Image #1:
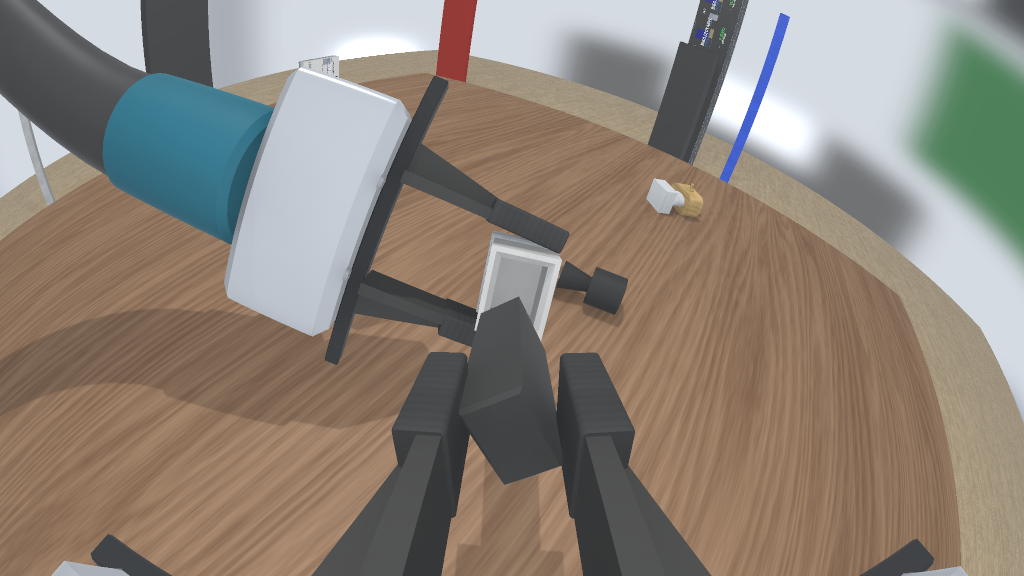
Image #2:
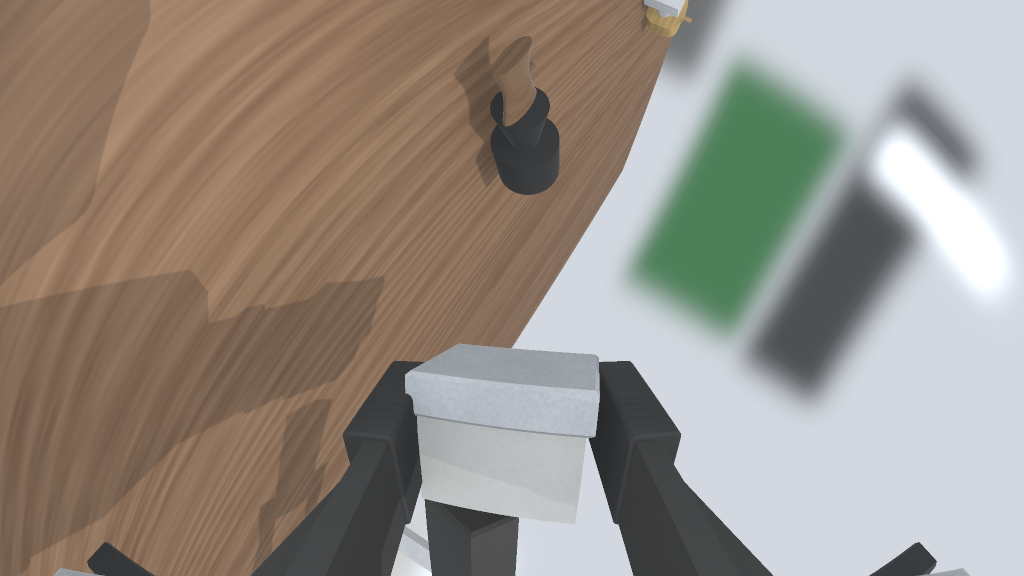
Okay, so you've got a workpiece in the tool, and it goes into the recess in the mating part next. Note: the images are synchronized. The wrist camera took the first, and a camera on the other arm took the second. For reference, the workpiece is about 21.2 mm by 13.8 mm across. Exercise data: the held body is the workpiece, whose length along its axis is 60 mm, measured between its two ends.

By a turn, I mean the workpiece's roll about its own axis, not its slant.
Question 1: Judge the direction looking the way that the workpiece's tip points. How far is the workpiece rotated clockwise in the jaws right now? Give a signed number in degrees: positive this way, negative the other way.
-25
